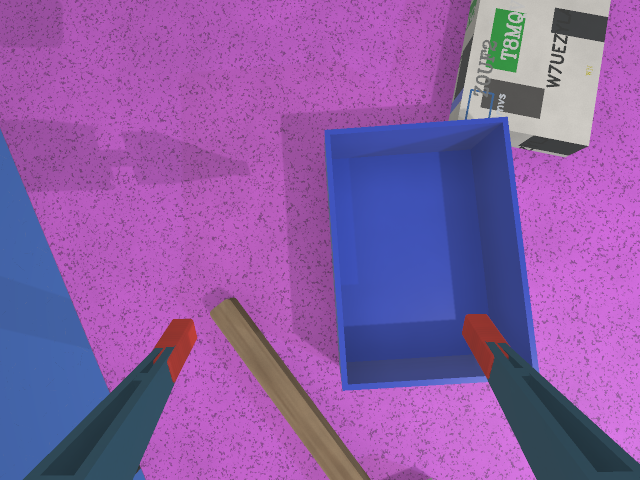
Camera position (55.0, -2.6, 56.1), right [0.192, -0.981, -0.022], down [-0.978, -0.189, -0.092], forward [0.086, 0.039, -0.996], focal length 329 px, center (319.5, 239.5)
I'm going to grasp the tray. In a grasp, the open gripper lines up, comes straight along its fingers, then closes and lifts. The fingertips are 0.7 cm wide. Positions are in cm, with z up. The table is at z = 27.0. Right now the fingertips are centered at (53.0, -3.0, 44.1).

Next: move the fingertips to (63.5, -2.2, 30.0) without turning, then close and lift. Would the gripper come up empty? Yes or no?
No
